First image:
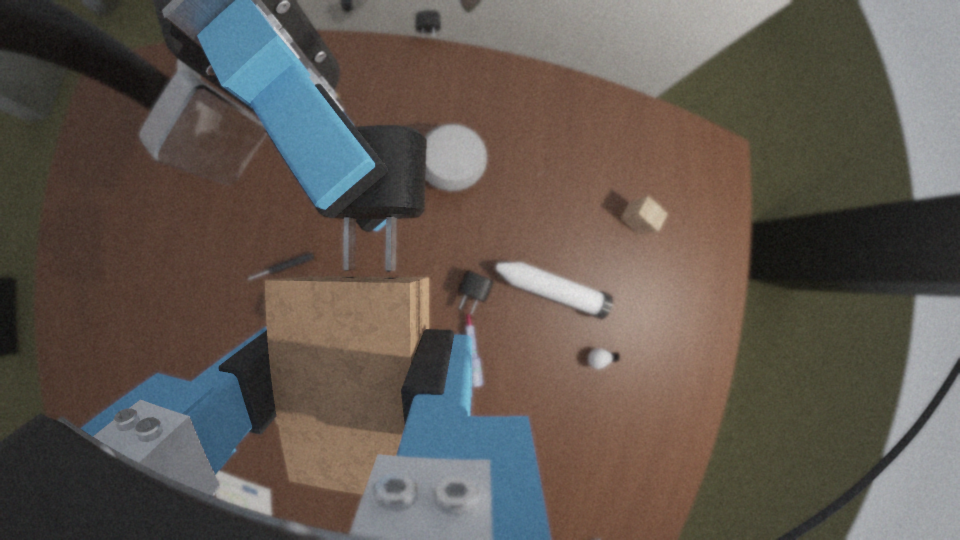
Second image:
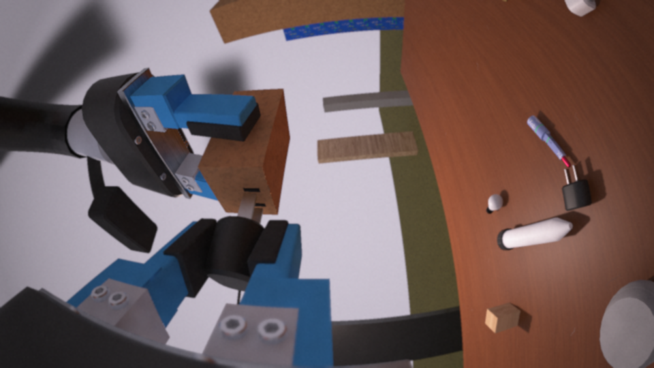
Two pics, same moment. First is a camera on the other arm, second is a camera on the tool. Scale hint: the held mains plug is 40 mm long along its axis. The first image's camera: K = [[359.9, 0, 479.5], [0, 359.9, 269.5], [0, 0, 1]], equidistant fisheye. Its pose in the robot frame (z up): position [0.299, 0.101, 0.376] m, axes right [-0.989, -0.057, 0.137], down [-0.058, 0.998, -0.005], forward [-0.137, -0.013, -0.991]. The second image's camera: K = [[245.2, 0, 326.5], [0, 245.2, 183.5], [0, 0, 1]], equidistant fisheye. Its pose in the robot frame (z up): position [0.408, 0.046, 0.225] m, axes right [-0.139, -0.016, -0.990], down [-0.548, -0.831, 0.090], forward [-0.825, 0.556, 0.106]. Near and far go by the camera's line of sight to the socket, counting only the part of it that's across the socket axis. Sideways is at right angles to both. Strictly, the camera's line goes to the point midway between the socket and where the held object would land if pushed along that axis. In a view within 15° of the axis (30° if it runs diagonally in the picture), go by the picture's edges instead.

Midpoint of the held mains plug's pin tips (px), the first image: [370, 270]
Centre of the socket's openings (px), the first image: [370, 277]
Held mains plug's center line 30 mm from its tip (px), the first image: [372, 167]
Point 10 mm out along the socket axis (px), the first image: [370, 243]
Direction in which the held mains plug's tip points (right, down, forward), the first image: [-0.02, 1.00, 0.07]
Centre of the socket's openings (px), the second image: [254, 197]
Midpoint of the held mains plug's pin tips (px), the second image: [254, 201]
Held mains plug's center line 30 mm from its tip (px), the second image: [239, 262]
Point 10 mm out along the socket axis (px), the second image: [251, 216]
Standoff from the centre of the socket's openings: 2 mm
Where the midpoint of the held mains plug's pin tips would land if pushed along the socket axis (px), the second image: [254, 197]
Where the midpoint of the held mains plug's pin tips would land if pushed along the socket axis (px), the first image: [370, 277]
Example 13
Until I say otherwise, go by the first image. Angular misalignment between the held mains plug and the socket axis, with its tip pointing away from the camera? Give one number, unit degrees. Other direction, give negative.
2
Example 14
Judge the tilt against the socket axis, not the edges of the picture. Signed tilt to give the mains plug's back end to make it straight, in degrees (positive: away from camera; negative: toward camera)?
+2°
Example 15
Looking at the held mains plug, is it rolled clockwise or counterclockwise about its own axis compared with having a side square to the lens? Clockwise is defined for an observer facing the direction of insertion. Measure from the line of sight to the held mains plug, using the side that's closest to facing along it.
Clockwise
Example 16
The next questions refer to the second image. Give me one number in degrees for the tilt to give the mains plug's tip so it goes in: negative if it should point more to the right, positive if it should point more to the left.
+2°
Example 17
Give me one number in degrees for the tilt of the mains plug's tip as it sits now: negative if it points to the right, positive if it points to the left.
-2°
